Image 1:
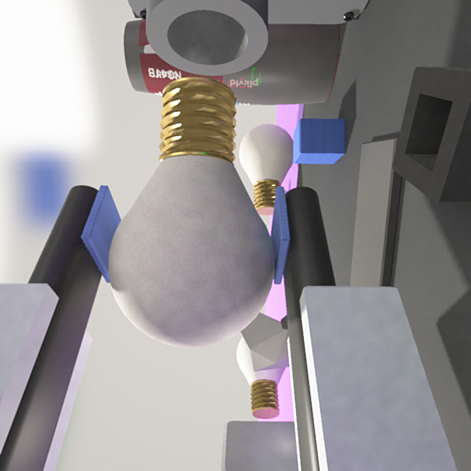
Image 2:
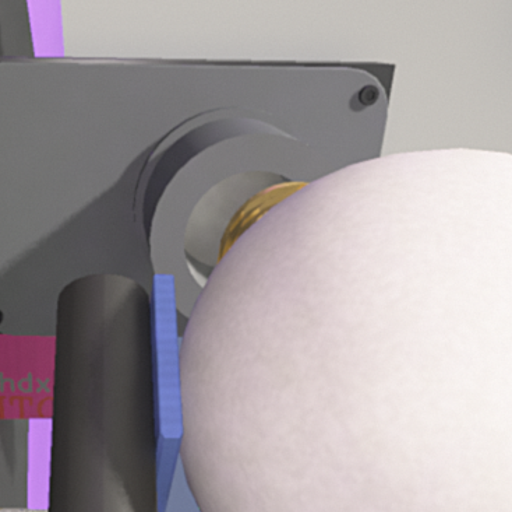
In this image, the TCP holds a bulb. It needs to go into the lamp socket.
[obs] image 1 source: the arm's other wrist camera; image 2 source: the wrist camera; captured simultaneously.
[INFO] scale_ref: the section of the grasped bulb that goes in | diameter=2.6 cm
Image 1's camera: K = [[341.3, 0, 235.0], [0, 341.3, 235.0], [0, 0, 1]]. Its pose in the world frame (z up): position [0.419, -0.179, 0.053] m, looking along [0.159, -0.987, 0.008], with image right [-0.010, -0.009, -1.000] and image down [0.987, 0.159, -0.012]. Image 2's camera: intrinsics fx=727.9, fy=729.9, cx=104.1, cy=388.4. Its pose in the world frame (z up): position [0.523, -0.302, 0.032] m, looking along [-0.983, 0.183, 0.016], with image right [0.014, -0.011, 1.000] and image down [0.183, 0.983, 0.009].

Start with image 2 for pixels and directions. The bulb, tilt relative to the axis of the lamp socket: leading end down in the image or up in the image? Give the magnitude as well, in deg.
0°

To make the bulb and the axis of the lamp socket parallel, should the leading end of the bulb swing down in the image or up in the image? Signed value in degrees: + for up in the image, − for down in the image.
0
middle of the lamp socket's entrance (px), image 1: [207, 40]
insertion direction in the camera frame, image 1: [0.01, -0.99, 0.12]
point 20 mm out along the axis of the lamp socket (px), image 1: [206, 95]
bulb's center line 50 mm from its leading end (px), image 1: [194, 240]
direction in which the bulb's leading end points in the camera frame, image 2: [-0.02, -0.45, 0.89]
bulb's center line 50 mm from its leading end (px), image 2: [390, 373]

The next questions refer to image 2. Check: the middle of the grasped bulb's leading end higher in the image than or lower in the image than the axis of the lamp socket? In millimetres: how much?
higher, 2.8 mm

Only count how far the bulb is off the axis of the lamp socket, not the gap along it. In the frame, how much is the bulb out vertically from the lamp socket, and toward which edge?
2.8 mm, toward the top edge
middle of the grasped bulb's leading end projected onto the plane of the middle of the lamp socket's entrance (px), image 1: [201, 46]
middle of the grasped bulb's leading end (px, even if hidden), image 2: [287, 252]

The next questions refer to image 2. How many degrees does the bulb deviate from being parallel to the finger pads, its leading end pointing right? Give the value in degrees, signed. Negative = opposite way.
-1

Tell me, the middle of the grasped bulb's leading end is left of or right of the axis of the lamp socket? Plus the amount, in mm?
right, 2.7 mm

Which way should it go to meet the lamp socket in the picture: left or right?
Left
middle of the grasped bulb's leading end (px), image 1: [199, 96]
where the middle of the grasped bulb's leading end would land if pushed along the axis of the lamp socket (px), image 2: [265, 226]
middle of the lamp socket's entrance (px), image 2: [251, 240]
